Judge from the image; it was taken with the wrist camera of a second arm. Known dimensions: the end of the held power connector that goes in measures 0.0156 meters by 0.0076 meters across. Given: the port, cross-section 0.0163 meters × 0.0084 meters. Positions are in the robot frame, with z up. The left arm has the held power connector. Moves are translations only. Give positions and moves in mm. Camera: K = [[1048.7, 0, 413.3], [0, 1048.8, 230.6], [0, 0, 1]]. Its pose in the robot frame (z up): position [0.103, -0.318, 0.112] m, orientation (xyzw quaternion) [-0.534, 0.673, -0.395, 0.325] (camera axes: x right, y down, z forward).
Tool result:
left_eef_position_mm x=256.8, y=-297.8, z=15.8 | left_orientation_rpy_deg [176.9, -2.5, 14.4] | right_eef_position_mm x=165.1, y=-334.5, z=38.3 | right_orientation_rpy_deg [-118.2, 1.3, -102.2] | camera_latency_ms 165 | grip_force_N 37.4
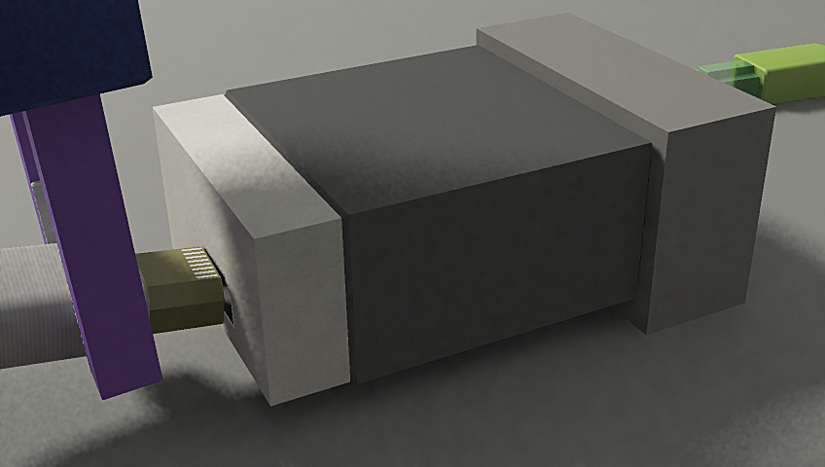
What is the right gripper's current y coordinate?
-334.5 mm

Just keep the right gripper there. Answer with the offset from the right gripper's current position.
x=0.0, y=0.0, z=0.0

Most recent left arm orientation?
[176.9, -2.5, 14.4]
